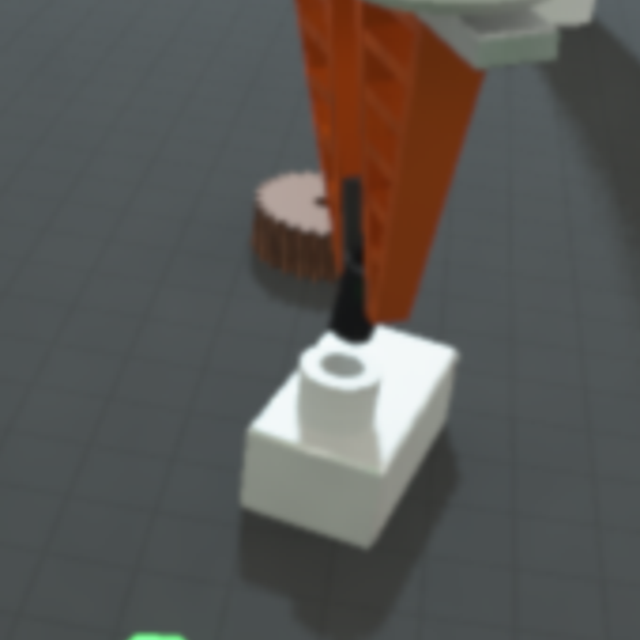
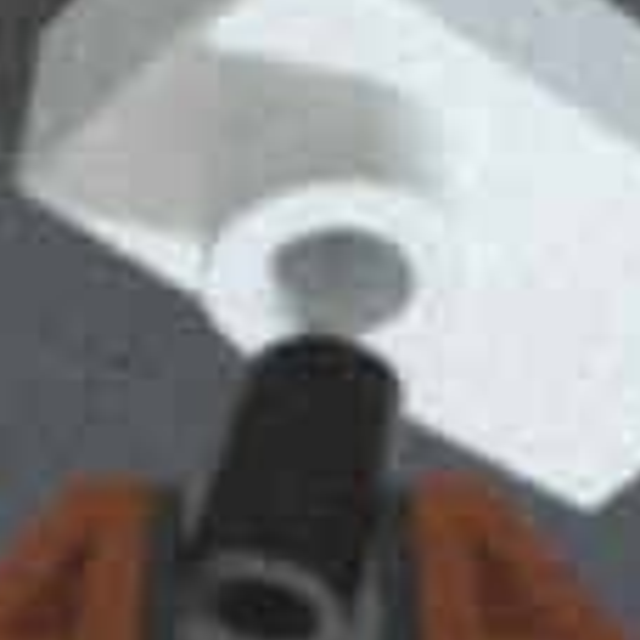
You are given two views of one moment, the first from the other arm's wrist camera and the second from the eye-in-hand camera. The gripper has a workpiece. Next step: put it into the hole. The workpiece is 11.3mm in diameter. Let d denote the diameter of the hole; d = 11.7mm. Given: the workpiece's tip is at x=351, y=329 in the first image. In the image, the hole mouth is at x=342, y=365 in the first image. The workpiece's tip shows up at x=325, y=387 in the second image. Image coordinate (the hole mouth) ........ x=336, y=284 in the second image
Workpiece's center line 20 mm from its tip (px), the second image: x=266, y=599
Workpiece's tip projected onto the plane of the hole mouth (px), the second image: x=323, y=290
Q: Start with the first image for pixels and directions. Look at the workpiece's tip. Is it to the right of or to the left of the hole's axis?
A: Right
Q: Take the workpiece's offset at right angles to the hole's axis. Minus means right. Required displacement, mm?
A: 1 mm
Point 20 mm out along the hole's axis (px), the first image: x=352, y=292
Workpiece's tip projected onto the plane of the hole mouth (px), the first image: x=345, y=367
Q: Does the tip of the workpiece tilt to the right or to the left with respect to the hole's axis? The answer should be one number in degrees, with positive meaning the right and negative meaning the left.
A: -6
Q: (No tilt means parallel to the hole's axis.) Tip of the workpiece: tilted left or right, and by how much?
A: Left by 6°
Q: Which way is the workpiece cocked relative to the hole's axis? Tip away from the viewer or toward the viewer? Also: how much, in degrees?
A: Away, 10 deg
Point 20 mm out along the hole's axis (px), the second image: x=343, y=477
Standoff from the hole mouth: 10 mm
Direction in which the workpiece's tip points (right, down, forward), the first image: [-0.27, 0.75, 0.60]
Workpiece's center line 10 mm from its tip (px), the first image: x=360, y=297
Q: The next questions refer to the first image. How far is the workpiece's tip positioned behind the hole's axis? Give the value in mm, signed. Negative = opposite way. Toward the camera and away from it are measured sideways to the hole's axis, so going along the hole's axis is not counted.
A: -1
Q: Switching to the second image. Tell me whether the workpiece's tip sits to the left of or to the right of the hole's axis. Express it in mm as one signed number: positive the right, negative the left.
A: -1
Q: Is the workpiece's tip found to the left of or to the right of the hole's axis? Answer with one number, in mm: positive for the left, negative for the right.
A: 1
